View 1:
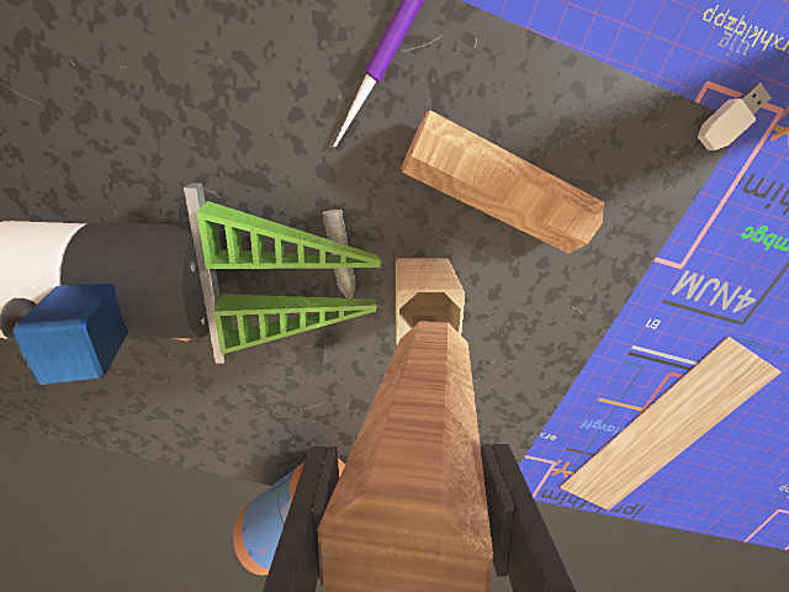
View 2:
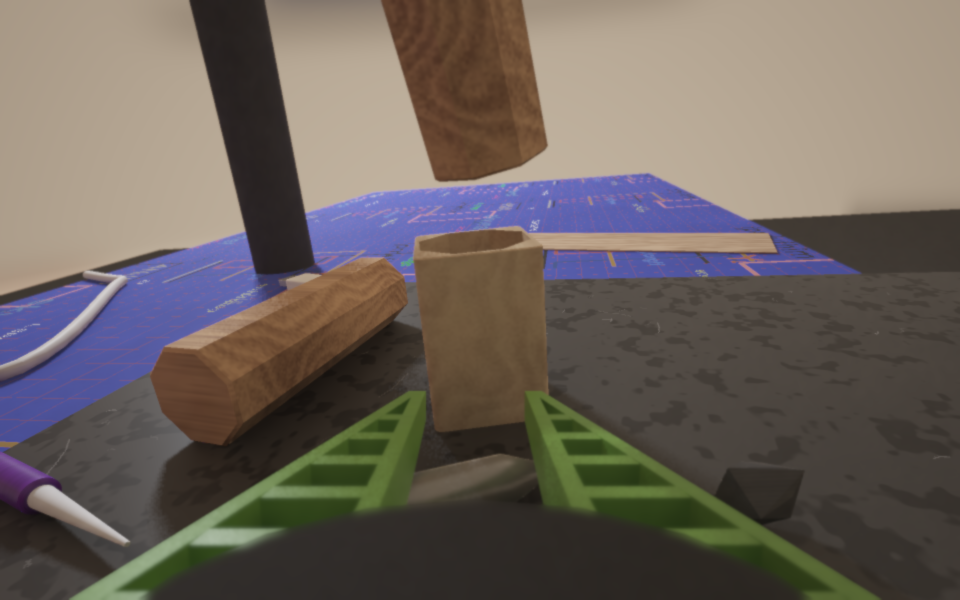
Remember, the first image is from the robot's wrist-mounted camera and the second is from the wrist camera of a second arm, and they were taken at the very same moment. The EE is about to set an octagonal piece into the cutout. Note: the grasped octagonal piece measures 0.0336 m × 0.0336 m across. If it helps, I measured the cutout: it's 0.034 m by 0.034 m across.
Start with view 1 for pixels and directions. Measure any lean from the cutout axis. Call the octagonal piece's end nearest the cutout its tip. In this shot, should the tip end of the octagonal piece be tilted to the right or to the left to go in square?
It should be tilted to the left.
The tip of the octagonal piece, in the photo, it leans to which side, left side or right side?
right
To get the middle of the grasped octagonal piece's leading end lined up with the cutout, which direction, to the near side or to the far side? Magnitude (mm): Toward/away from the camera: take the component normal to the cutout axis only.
6 mm to the near side
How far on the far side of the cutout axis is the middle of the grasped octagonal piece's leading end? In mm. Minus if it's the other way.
6
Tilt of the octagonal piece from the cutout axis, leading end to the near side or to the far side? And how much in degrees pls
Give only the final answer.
13° to the far side
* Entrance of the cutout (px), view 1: [429, 320]
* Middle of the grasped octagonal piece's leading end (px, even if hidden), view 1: [433, 353]
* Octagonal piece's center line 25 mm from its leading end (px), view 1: [430, 374]
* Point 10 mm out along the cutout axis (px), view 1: [431, 329]
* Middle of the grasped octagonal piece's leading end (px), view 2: [488, 161]
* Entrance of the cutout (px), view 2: [472, 240]
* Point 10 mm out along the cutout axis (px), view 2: [470, 208]
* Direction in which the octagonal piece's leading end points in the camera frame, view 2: [0.25, 0.84, 0.48]
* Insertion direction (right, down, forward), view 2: [0.08, 0.94, 0.32]
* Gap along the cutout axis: 23 mm
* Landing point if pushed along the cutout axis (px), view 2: [493, 238]
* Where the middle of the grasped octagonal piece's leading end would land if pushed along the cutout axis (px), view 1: [428, 330]
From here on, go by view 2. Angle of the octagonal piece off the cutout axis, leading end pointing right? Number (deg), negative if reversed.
10
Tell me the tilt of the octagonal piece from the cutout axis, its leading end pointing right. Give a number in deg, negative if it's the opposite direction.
10
